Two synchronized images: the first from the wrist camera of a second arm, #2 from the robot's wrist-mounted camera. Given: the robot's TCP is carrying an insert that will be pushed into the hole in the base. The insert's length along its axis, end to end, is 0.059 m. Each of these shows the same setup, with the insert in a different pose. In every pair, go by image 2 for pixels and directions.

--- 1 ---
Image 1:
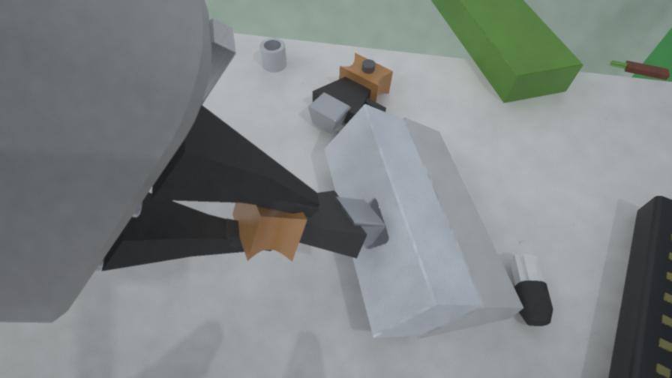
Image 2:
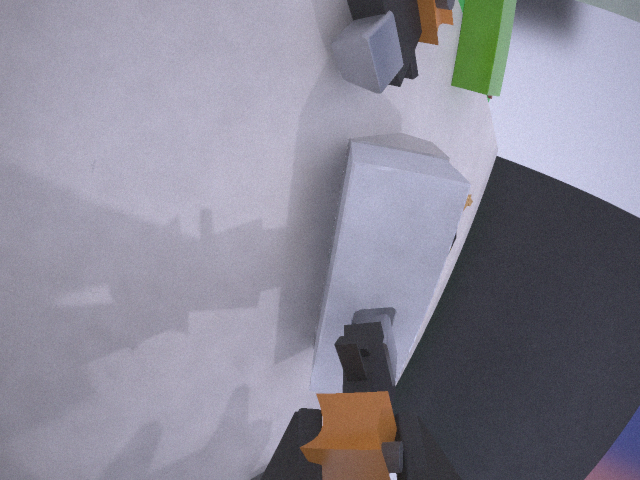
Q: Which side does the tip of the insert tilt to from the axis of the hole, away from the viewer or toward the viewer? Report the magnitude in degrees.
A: 2° away

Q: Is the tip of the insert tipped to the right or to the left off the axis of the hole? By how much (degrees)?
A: 8° right

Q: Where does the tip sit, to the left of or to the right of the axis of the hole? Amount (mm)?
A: 1.9 mm right
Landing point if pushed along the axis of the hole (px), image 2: [375, 330]
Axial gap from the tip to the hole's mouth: 3.3 mm

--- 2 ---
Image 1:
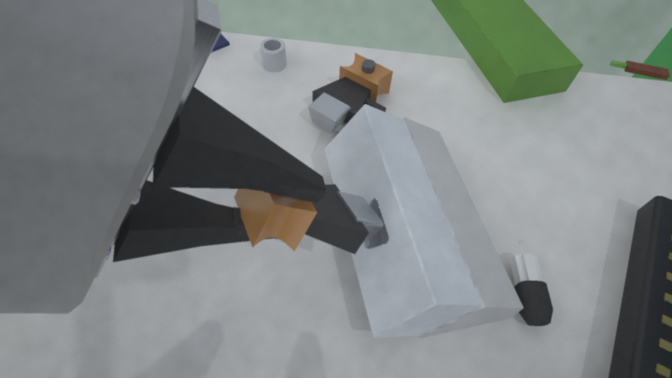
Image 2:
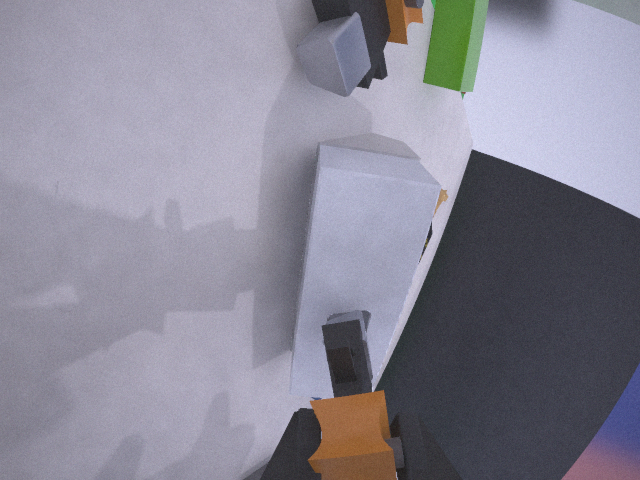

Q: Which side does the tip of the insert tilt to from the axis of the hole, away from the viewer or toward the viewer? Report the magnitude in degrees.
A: 0°

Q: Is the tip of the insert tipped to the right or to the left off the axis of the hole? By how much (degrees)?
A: 0°

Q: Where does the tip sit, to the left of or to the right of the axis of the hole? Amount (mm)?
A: 0.6 mm right
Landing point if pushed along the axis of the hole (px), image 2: [346, 328]
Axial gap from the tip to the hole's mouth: 2.5 mm

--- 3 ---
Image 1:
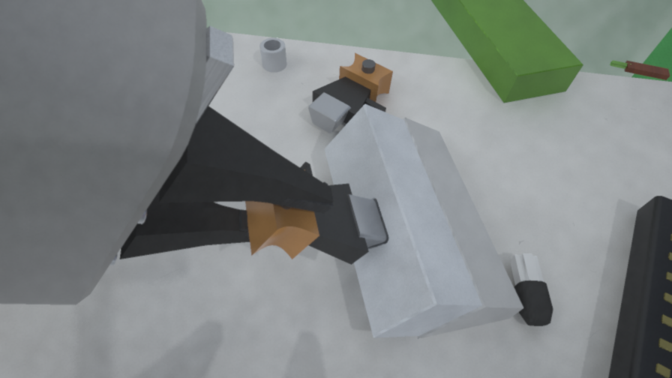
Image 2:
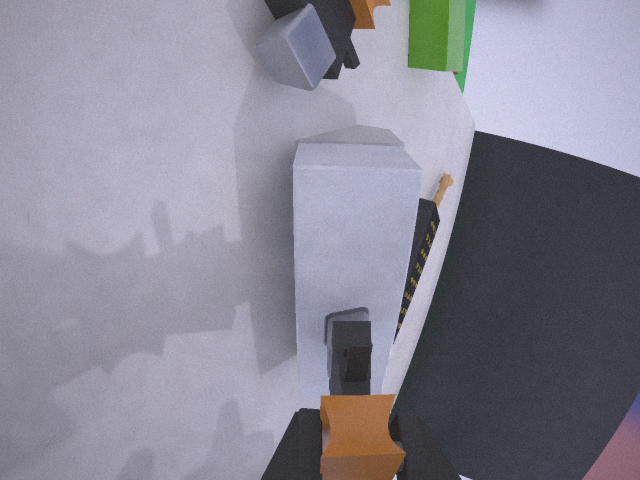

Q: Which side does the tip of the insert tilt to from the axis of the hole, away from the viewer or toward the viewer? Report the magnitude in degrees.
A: 0°

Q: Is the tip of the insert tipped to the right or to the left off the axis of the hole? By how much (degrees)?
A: 0°

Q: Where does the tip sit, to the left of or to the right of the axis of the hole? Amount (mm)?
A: 0.2 mm right
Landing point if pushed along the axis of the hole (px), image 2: [345, 331]
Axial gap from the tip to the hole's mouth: 0.2 mm

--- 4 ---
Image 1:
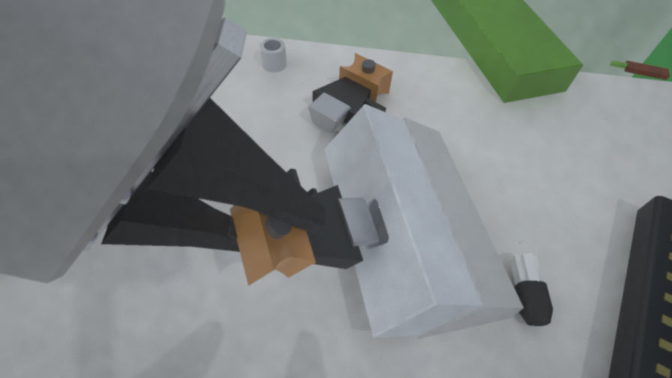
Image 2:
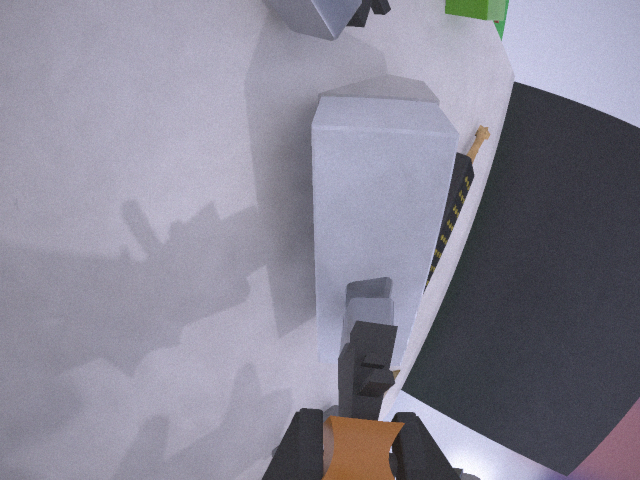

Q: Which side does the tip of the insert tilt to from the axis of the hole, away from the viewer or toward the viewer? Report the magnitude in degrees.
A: 12° toward

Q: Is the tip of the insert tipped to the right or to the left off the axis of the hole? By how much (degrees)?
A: 4° right

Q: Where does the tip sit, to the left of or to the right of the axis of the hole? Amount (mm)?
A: 0.2 mm left
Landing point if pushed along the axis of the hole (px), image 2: [366, 299]
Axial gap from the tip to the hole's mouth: 5.1 mm

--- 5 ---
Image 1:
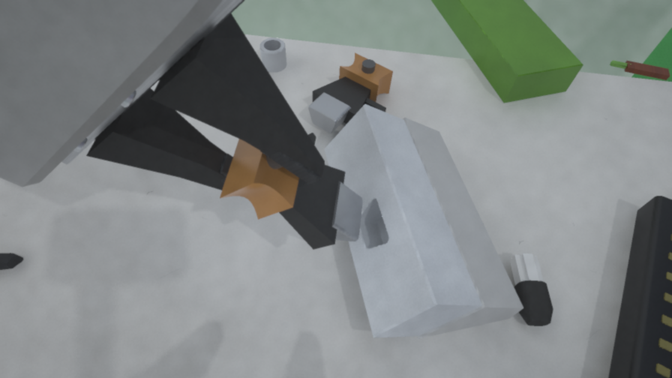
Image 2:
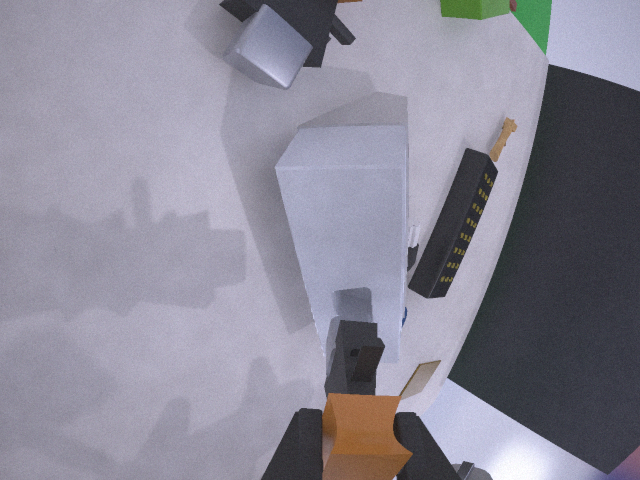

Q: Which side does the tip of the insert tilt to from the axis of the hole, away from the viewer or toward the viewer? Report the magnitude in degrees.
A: 14° away

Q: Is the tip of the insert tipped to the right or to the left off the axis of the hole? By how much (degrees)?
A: 11° left

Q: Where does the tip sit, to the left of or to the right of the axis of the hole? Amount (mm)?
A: 0.4 mm left
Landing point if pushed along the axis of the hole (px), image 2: [351, 305]
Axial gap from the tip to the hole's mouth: 13.2 mm
